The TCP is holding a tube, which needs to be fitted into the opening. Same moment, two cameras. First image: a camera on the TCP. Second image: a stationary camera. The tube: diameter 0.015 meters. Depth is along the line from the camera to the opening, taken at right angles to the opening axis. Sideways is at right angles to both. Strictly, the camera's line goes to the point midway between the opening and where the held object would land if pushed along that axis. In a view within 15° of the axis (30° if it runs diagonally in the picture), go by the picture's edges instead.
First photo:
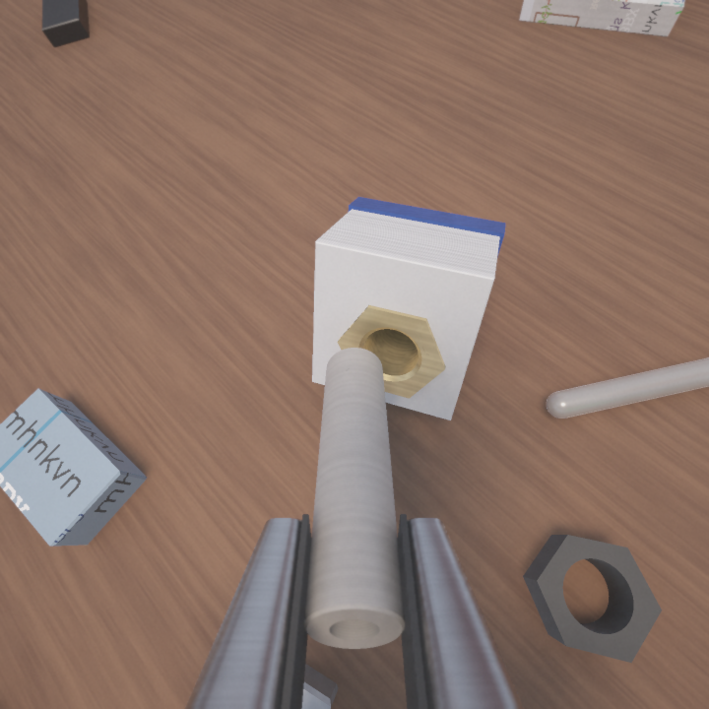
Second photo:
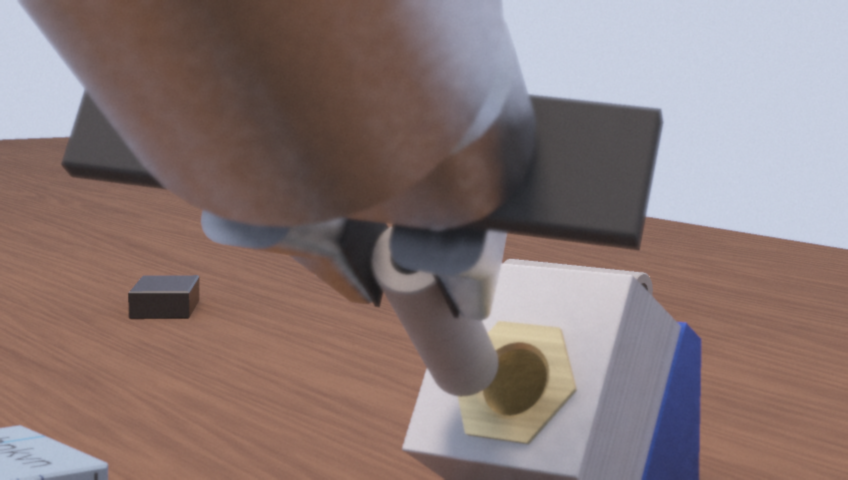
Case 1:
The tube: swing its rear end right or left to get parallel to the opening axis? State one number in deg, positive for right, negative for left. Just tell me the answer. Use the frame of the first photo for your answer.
-17.4
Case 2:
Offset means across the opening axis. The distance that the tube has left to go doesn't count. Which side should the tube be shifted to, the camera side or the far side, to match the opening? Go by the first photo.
The camera side, 3 mm.
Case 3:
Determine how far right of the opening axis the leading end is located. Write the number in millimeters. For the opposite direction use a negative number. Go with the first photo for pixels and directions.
-7
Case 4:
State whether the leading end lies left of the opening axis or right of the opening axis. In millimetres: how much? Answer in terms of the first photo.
Left, 7 mm
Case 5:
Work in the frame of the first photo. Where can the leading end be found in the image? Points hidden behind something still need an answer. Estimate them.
[354, 370]
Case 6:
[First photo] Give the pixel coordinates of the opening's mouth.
[389, 355]
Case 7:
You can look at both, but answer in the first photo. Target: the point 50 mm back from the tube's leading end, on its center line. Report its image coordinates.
[354, 554]
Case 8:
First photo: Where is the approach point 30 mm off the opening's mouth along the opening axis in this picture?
[356, 429]
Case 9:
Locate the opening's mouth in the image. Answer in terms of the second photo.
[512, 380]
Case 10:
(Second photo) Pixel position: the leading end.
[464, 364]
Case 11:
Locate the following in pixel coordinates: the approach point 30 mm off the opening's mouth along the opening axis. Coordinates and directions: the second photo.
[448, 327]
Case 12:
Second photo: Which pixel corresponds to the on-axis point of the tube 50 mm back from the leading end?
[420, 279]
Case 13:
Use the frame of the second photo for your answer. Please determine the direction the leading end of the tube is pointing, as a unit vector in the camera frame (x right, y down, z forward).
[0.19, 0.39, 0.90]
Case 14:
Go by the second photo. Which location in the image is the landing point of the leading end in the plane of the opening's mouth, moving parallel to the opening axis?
[483, 379]
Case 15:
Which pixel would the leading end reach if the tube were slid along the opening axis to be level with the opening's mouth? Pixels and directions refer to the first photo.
[364, 351]
